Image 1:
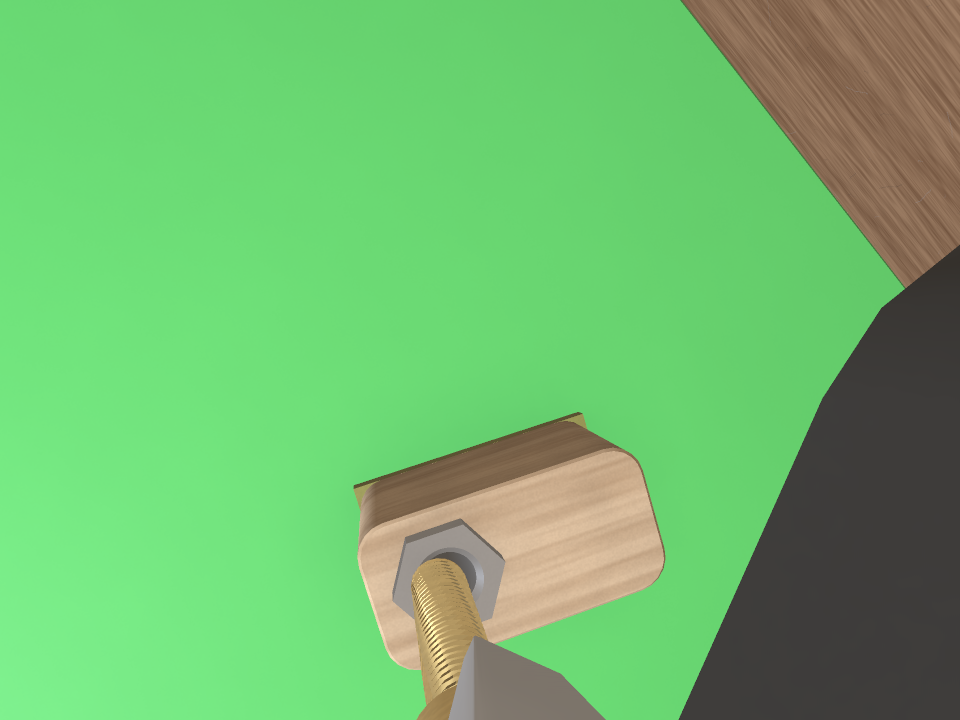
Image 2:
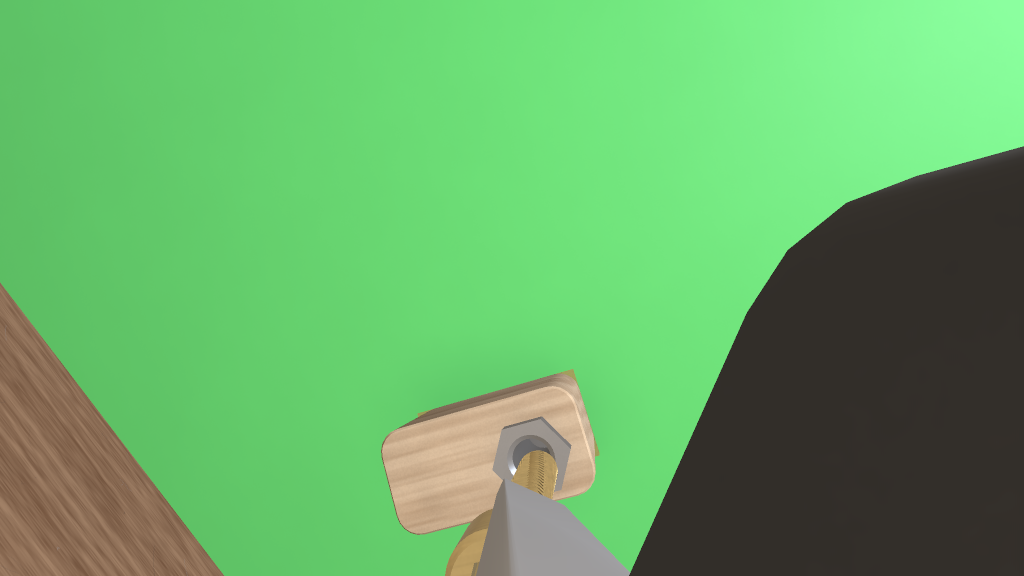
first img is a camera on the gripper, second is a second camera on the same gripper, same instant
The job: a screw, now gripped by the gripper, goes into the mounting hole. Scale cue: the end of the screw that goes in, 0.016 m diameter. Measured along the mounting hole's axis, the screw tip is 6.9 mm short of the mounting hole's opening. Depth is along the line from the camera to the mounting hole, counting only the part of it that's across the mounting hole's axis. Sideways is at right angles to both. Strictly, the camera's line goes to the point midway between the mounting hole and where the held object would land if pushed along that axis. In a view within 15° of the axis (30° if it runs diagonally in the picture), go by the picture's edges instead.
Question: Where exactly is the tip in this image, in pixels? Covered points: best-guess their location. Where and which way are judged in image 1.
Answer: (438, 584)
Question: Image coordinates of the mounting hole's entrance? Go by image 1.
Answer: (449, 581)
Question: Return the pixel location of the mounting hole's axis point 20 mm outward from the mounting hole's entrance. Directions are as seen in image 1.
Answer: (457, 609)
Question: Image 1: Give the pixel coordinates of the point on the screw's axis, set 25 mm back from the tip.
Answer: (447, 622)
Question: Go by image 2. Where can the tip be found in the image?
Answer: (538, 469)
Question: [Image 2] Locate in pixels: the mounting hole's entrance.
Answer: (531, 459)
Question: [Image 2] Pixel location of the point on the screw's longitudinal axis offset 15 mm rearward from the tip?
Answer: (534, 480)
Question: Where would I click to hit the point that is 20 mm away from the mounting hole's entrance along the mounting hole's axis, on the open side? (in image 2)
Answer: (524, 473)
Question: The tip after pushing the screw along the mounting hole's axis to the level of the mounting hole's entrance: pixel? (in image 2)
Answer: (540, 464)
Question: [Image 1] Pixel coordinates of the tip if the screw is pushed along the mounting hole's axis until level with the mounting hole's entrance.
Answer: (436, 575)
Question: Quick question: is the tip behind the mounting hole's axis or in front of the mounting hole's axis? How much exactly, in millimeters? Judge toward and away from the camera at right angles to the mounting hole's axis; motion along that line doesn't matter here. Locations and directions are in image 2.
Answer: 0.4 mm behind
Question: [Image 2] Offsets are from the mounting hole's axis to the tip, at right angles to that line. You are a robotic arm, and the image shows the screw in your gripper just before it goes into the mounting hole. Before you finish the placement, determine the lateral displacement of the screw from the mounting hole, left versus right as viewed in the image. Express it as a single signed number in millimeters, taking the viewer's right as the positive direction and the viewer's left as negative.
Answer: +4.3 mm
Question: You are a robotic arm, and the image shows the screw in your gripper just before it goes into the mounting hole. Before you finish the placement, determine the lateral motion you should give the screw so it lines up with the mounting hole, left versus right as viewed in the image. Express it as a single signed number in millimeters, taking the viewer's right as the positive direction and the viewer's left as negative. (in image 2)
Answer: -4.3 mm
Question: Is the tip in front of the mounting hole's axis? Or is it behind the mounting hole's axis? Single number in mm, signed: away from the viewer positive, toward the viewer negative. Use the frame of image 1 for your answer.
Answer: -2.9
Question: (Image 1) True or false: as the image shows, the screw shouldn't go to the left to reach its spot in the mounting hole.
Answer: True
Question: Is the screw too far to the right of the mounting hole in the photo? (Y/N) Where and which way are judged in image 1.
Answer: N
